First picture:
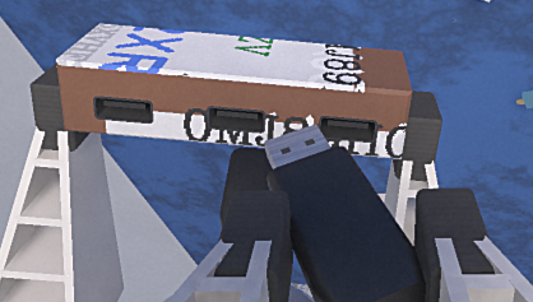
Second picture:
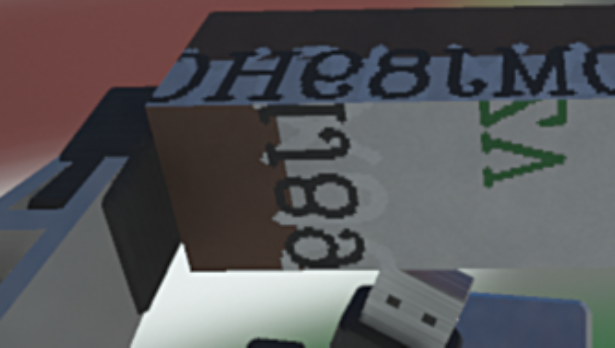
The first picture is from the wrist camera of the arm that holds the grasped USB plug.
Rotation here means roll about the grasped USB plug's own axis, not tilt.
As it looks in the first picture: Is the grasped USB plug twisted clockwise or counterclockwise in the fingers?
counterclockwise

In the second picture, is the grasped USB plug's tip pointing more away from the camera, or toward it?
toward

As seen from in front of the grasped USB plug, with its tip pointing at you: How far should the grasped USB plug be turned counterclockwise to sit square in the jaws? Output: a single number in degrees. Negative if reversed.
7

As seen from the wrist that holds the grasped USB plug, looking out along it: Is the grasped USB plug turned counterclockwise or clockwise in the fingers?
counterclockwise

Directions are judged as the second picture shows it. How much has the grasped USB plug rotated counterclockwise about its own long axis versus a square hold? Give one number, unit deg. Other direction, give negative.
-7
